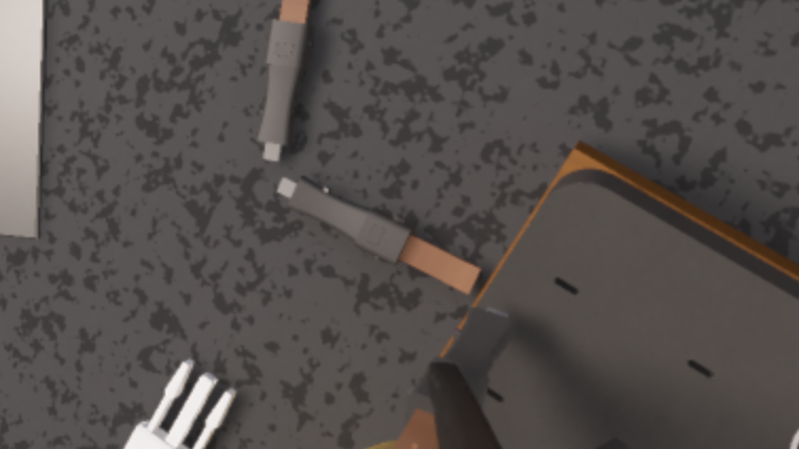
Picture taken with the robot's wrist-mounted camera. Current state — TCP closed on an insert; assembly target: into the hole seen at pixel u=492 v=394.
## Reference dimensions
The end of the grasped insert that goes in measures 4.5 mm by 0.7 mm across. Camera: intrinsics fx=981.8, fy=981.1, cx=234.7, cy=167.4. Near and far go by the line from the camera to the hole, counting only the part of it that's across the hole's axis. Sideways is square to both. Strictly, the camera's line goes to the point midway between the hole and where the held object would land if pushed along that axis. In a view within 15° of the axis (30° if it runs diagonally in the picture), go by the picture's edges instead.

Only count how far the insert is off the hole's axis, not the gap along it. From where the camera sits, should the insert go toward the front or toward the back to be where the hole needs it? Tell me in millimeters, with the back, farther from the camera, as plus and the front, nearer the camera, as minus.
+18 mm
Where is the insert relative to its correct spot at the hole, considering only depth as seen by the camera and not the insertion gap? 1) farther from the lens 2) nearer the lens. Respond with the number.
2
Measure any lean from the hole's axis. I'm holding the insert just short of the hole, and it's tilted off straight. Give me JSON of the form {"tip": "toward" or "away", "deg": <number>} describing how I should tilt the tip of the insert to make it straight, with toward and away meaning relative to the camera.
{"tip": "away", "deg": 15}
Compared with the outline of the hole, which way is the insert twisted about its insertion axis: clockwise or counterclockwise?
It's twisted counterclockwise.
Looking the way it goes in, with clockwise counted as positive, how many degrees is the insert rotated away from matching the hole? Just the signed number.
-17
